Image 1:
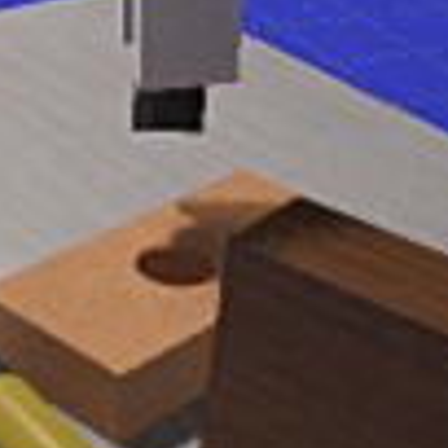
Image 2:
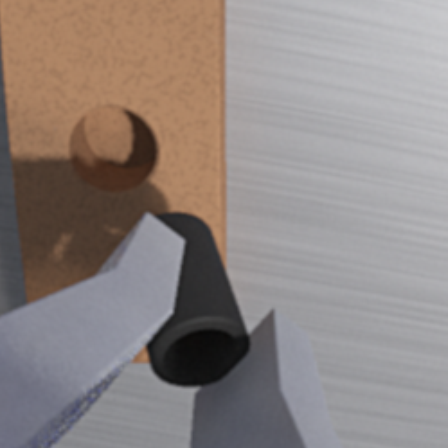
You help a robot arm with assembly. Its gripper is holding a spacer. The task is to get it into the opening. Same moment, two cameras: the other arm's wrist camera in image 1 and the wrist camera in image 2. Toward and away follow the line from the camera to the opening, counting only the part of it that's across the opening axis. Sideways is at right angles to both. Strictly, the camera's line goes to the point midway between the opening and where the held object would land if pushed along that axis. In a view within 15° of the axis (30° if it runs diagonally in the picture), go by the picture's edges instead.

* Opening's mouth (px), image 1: (176, 264)
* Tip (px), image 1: (167, 132)
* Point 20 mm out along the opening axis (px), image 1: (185, 179)
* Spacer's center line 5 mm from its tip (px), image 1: (168, 108)
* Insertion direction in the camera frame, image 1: [-0.04, 0.80, 0.60]
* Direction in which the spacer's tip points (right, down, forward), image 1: [-0.03, 0.98, 0.21]
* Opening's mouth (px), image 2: (111, 151)
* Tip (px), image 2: (169, 247)
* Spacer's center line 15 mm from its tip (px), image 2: (187, 310)
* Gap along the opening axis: 23 mm
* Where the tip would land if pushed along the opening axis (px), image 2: (184, 198)
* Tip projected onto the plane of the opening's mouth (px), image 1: (158, 227)
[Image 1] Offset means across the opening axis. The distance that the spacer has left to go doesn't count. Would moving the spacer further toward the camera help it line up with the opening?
Yes
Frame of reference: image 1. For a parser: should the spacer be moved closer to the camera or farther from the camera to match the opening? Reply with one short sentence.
It should be moved closer to the camera.
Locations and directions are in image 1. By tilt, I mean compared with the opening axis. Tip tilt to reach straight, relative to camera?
25° away from the camera.
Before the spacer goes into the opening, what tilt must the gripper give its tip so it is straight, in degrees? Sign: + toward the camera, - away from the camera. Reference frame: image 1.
-25°
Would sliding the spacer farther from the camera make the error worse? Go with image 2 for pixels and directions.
Yes
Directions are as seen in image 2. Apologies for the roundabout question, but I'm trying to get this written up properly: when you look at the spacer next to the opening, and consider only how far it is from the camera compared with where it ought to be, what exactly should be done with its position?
Move it closer to the camera
